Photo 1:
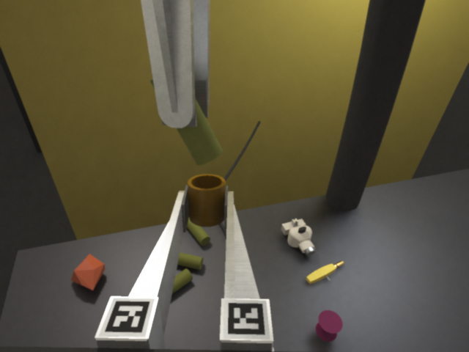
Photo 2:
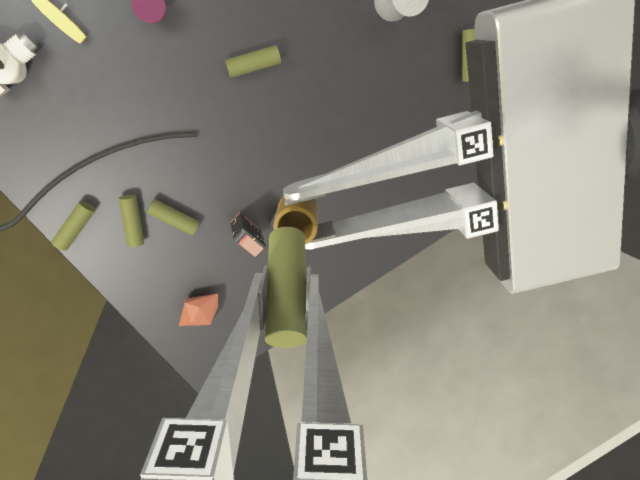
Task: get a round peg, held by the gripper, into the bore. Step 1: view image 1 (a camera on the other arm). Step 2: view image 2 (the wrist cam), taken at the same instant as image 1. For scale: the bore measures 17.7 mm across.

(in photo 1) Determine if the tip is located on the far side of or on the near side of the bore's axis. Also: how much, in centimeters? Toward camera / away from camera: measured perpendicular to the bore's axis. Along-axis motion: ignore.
Far side, 0.24 cm
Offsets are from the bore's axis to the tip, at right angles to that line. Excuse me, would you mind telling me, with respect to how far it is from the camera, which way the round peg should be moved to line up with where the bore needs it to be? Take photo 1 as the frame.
Nearer the camera
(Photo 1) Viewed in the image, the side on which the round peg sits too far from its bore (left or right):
Right
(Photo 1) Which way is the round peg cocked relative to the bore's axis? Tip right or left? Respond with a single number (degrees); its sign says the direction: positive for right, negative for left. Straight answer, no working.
+27
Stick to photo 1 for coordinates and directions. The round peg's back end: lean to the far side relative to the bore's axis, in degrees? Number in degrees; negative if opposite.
+6
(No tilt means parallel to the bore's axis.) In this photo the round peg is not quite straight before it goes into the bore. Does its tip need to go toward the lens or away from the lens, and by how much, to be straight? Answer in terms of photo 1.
Away from the lens, 6°
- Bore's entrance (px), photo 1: (206, 181)
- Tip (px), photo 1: (209, 157)
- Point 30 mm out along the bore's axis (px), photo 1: (205, 131)
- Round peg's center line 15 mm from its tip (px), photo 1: (197, 134)
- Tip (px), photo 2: (287, 237)
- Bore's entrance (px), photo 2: (295, 227)
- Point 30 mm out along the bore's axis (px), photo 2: (291, 256)
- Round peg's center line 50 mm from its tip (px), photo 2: (285, 337)
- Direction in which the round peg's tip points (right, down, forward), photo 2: [-0.02, -0.80, 0.60]
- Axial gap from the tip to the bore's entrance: 1.40 cm
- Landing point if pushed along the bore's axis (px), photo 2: (289, 225)
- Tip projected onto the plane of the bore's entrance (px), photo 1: (209, 179)
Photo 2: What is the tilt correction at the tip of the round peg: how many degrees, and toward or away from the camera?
26° away from the camera
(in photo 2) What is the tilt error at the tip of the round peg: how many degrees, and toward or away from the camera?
26° toward the camera
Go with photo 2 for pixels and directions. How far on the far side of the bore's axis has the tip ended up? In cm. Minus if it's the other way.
-0.06
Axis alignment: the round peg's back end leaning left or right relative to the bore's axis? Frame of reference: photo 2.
Right
